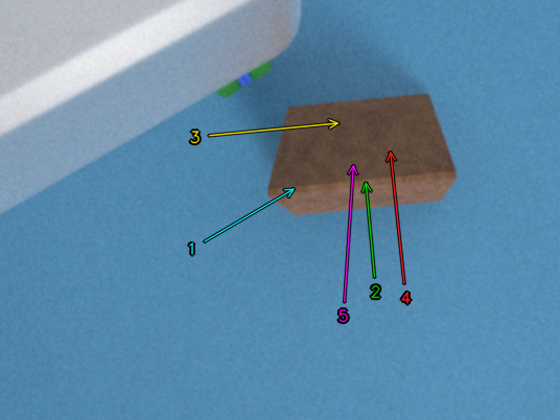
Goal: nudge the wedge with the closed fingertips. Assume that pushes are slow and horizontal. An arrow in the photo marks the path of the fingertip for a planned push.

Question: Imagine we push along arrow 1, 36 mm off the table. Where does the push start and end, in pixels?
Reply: From (204, 241) to (293, 189)

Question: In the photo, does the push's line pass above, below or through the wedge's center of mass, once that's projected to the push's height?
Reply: Through it

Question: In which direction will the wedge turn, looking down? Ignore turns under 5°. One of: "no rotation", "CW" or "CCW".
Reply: no rotation
